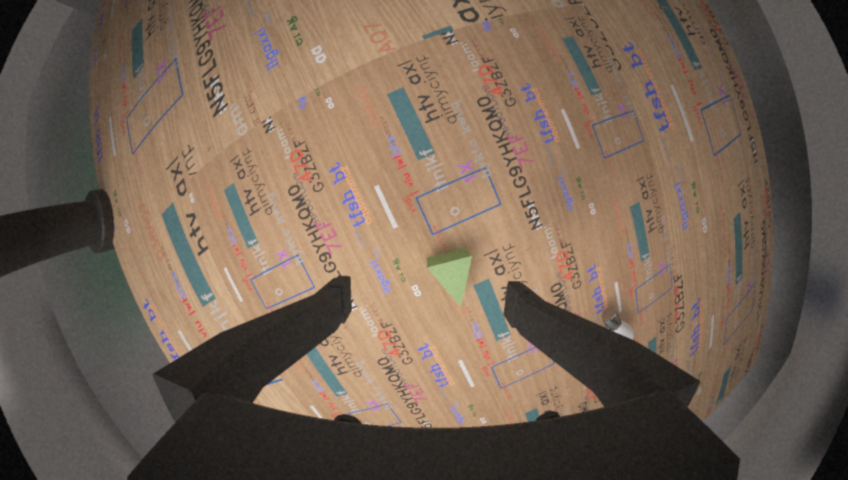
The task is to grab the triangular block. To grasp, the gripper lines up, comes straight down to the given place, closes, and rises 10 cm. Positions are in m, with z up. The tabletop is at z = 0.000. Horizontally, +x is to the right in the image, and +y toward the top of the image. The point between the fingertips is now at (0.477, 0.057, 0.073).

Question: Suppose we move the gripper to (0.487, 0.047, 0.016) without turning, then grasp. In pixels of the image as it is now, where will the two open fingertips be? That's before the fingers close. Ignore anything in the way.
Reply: (382, 279) and (495, 282)

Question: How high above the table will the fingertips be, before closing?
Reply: 0.016 m

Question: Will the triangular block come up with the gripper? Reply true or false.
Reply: true

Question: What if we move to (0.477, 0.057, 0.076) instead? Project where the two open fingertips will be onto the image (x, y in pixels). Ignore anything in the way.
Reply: (350, 296) and (506, 300)

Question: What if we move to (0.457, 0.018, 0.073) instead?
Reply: (326, 350) and (467, 357)

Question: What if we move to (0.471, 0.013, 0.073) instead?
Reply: (348, 359) and (488, 363)

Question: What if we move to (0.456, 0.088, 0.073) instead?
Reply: (312, 238) and (471, 244)
